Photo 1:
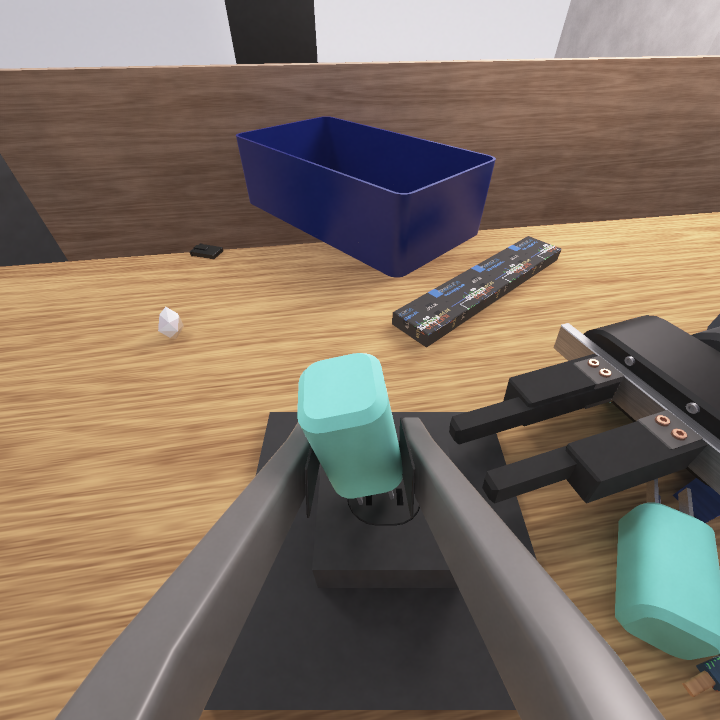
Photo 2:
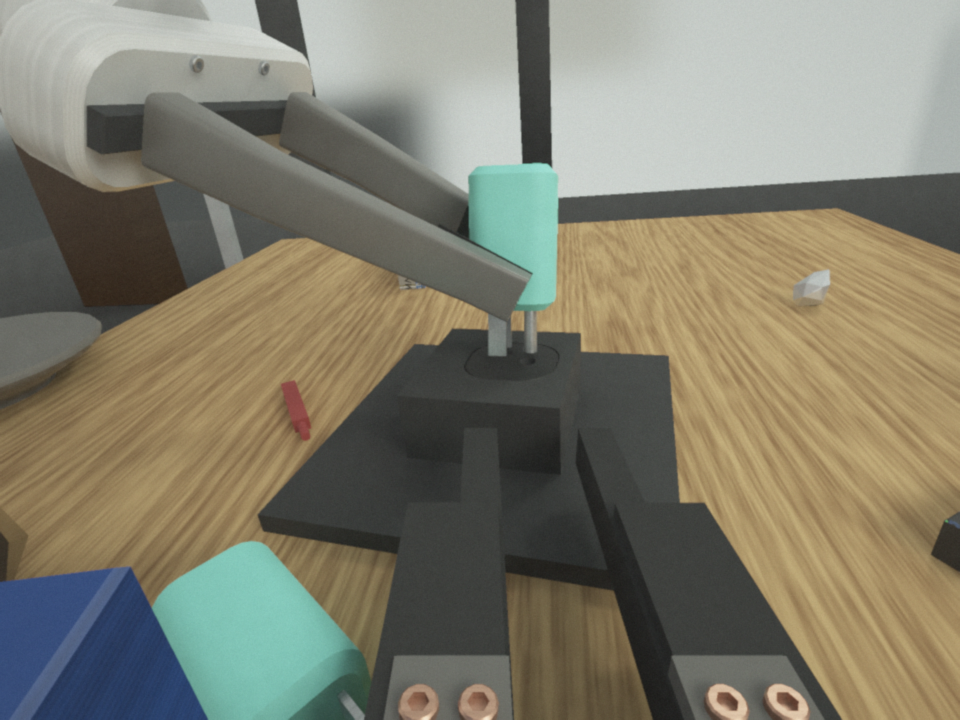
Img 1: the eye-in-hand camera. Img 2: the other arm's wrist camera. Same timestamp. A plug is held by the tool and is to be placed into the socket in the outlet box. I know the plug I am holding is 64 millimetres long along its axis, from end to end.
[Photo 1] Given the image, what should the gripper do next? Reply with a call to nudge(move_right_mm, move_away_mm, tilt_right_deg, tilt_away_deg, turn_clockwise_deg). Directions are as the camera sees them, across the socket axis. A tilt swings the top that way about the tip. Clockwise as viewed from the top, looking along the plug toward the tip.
nudge(3.9, 0.4, 11, 1, 6)
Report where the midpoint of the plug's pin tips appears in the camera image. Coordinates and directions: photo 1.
(374, 483)
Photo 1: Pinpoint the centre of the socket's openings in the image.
(383, 485)
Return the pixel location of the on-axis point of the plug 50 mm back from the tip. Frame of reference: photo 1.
(348, 411)
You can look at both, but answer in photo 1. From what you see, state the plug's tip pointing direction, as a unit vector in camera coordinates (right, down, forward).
[0.20, 0.70, 0.69]
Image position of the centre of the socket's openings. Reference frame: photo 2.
(511, 360)
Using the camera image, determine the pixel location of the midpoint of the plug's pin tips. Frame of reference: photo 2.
(514, 352)
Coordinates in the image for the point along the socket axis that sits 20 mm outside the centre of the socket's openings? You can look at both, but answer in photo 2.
(508, 308)
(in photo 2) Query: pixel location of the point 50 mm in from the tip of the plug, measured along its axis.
(514, 210)
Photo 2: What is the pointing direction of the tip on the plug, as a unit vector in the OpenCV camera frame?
[0.02, 0.97, 0.26]
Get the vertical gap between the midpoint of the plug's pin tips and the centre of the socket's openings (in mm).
1.4 mm
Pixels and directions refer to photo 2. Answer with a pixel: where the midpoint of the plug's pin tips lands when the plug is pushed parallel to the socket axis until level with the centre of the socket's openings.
(514, 355)
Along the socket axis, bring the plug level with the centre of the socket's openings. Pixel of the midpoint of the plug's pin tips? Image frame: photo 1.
(374, 484)
